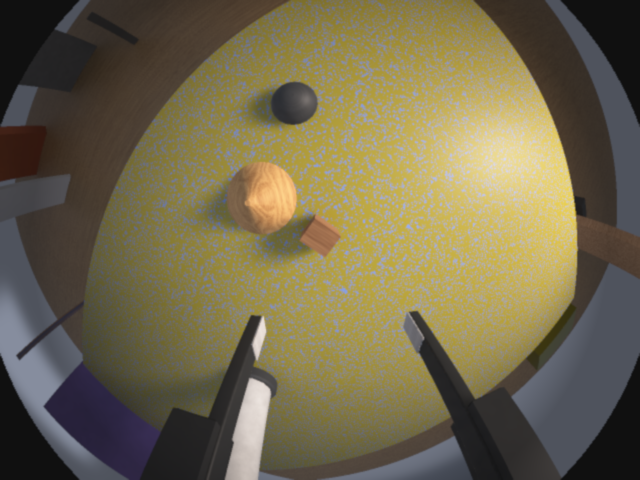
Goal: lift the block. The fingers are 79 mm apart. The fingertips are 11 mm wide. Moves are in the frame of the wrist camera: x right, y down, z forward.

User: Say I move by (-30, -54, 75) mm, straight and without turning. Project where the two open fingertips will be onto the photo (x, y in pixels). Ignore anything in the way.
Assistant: (252, 231) and (341, 230)

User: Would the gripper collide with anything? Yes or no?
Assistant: No

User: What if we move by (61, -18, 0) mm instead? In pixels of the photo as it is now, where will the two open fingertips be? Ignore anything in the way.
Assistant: (377, 292) and (485, 281)

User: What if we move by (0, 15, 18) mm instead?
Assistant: (273, 334) and (392, 330)
